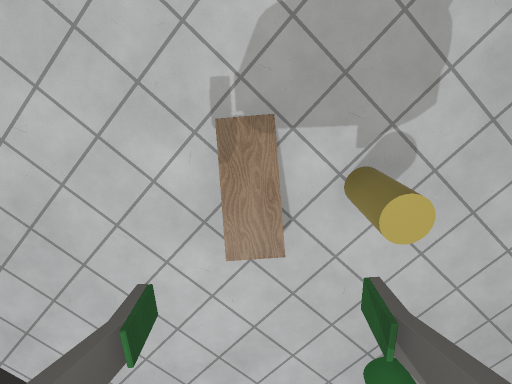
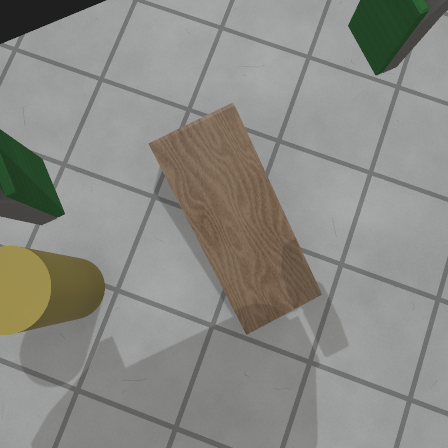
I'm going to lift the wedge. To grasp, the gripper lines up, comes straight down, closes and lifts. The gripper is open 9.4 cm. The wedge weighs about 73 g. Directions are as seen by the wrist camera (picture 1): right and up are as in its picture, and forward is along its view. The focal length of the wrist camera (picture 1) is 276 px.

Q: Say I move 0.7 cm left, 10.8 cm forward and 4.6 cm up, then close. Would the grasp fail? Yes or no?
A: No

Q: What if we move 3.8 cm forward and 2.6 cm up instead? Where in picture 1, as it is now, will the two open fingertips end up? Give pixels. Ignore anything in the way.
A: [178, 231] and [337, 226]

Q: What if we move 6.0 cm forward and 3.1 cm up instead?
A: [187, 218] and [327, 213]

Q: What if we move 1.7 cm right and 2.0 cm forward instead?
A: [201, 284] and [378, 279]

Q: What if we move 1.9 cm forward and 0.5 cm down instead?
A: [169, 294] and [347, 288]

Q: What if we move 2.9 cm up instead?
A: [155, 236] and [361, 229]

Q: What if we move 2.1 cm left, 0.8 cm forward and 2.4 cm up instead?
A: [117, 244] and [311, 237]

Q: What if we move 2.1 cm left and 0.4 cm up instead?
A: [109, 289] and [314, 283]

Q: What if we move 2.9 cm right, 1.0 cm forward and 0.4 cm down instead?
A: [221, 299] and [412, 293]
